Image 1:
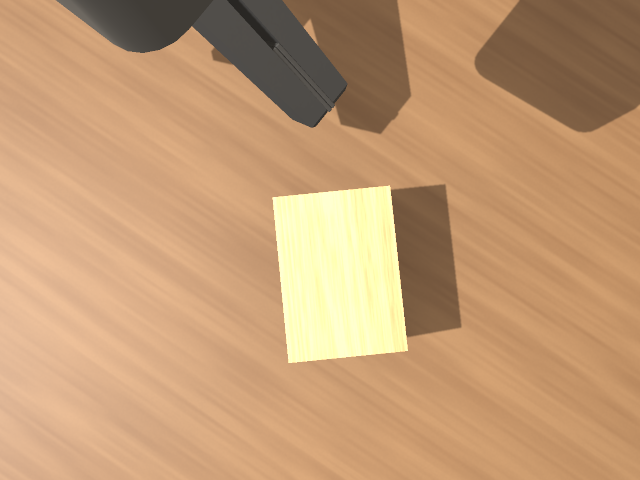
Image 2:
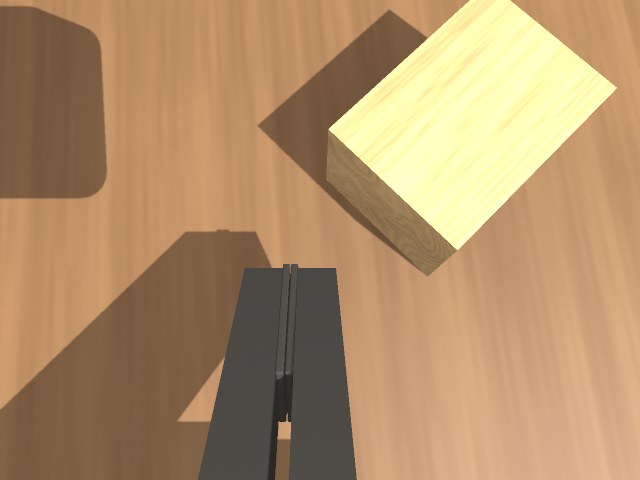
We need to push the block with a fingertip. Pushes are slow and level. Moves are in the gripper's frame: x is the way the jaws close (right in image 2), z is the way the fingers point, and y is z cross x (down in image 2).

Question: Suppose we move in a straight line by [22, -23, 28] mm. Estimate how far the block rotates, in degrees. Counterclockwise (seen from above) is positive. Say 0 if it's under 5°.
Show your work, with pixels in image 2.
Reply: The push goes from [291, 287] to [402, 115].
In image 2, it goes mostly up.
The center of mass is at [456, 138]. Projected to the push's height, it's at [468, 118].
The push's line passes left of the center of mass.
Pushing up, left of the center of mass, turns it clockwise.
Answer: -16
